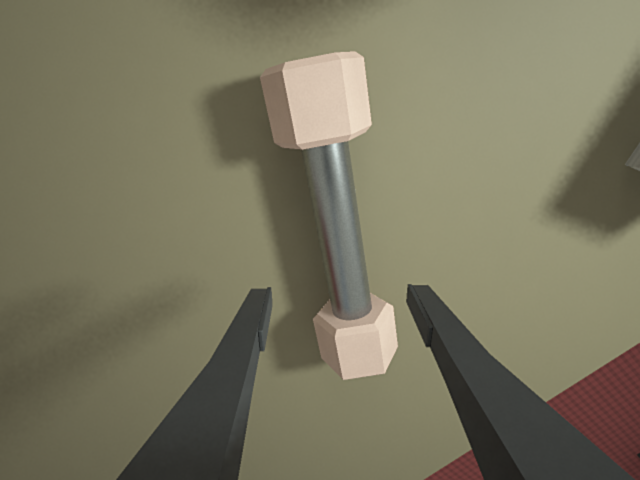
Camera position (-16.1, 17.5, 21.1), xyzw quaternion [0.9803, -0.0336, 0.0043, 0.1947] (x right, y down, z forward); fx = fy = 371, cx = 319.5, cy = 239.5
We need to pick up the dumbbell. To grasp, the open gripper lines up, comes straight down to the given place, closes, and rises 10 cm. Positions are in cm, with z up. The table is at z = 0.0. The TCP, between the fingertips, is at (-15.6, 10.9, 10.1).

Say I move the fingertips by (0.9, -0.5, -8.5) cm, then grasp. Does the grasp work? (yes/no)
yes

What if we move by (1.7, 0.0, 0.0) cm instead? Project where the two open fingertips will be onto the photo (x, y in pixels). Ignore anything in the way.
(323, 292) and (457, 289)

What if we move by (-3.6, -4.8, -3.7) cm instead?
(217, 347) and (312, 345)

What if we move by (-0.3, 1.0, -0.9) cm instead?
(262, 260) and (391, 257)

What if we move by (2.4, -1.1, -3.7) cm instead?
(336, 270) and (439, 268)

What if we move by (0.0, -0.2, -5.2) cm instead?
(283, 242) and (380, 240)
